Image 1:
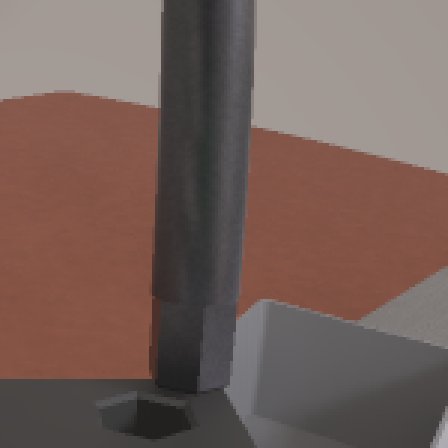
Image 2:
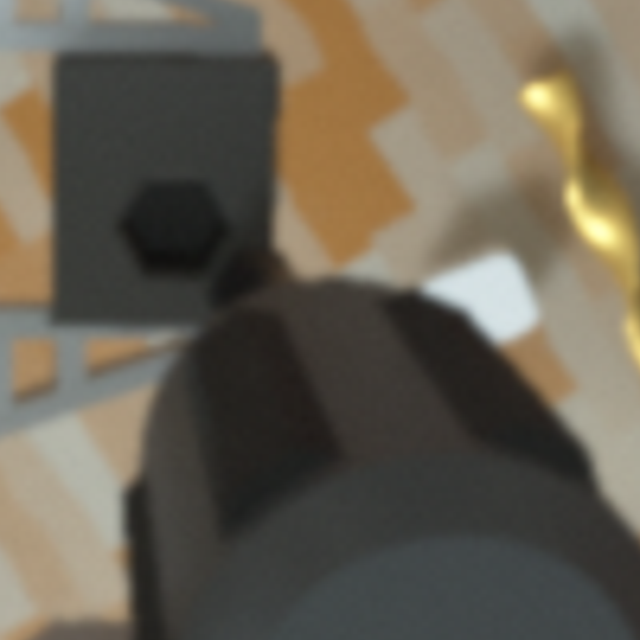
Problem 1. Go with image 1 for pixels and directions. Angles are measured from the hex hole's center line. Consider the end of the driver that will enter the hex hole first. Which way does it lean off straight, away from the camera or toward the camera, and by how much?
Toward the camera, 2°

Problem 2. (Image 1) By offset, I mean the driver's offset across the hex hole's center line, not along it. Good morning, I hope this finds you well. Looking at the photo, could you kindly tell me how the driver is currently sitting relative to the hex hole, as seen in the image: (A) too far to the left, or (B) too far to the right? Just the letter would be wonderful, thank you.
B

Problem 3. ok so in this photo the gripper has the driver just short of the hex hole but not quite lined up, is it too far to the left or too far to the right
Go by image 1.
too far to the right

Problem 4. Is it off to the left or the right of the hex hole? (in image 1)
right

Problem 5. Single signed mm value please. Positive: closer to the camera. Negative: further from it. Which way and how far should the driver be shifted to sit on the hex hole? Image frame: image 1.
9
